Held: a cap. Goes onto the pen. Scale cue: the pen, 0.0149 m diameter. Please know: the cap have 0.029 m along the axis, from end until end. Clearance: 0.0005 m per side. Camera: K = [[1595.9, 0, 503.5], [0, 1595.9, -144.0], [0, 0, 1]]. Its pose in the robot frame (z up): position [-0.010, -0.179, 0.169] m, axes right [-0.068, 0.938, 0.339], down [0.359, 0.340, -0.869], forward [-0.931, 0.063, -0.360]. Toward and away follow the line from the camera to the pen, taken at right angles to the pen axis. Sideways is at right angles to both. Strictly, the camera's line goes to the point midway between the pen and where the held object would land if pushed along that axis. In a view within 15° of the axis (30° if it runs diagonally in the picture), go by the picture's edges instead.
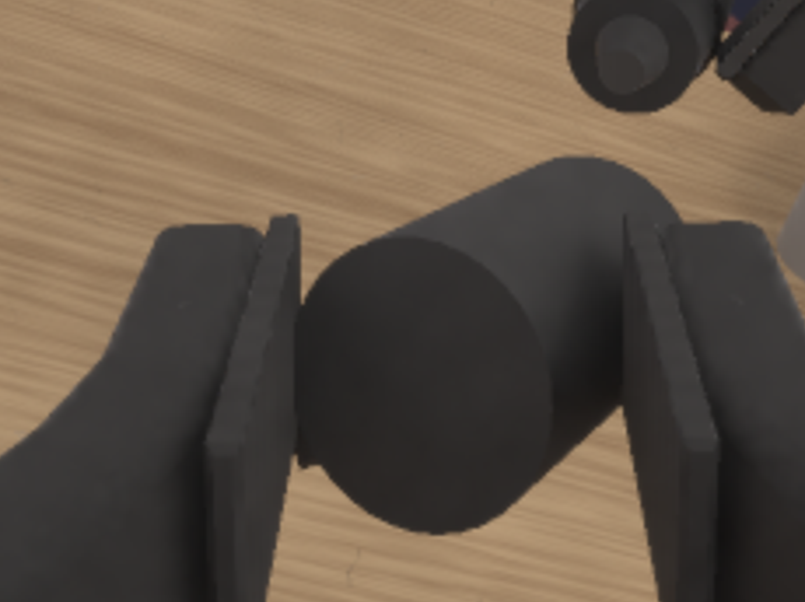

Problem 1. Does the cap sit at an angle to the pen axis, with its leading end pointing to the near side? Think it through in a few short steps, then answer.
Leading end at (588, 271)
20 mm back along its center line: (478, 343)
If it were straight, that would be at (535, 404)
The difference has a component of 23.5 px to the near side
At about 13.5 px/mm, that's 23.5 / 13.5 = 1.7 mm
Its rear end leans asin(1.7 / 20) = 5° that way, so its leading end points to the far side
Final answer: no
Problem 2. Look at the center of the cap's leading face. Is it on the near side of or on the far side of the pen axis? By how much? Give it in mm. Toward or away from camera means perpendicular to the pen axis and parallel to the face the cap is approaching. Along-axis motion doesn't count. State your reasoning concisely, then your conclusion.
Leading end at (588, 271), pen at (621, 72)
Gap along the axis ≈ 32.2 mm
Pushed straight on, it lands at (647, 125)
Its miss has a component of 37.8 px to the far side
Scale that way ≈ 9.7 px/mm
Offset = 37.8 / 9.7 = 3.9 mm
Final answer: far side, 3.9 mm
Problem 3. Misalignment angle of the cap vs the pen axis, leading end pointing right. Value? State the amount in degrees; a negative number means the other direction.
14
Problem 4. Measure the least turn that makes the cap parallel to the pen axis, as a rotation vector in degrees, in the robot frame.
[0, 5, 14]
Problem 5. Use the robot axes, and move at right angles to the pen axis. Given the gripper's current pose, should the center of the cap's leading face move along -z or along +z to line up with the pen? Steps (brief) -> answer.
Move right ≈ -4.3 mm, along [0.21, 0.98, 0.01]
Move to the far side ≈ -3.9 mm, along [0.10, -0.02, -0.99]
z: -4.3 × 0.01 + -3.9 × -0.99 = 3.8 mm
Final answer: +z
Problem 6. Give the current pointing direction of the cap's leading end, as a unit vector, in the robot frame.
[-0.88, 0.44, -0.19]
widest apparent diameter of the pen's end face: 46 px
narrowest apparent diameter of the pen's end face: 43 px
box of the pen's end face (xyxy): [598, 50, 644, 94]
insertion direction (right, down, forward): [0.23, -0.19, 0.96]
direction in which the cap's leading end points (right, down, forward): [0.41, 0.00, 0.91]
